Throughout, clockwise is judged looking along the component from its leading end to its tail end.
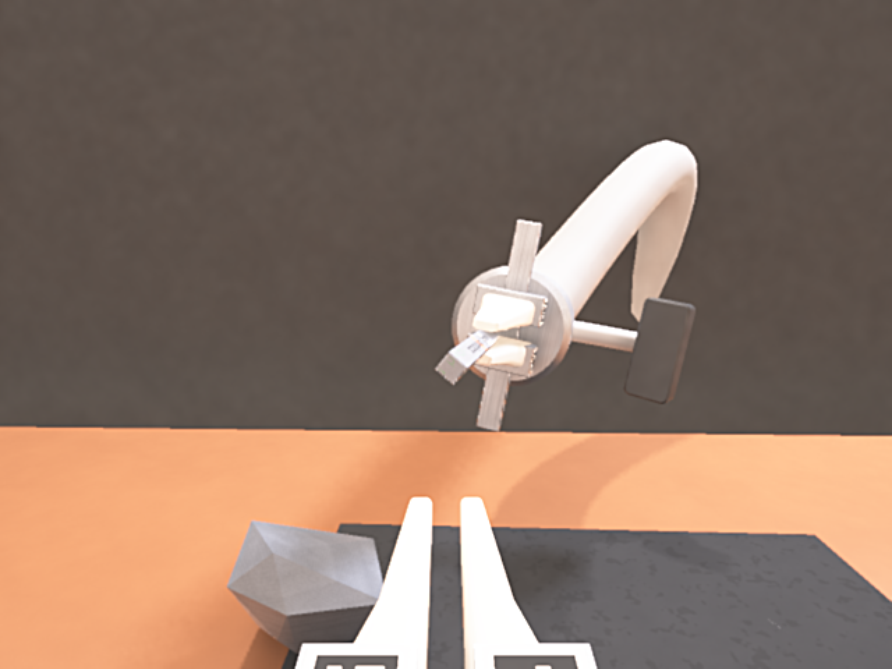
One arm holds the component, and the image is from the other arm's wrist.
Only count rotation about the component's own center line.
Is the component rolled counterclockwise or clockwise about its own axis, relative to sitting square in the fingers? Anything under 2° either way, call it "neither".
clockwise
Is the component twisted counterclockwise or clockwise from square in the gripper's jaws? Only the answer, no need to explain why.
clockwise
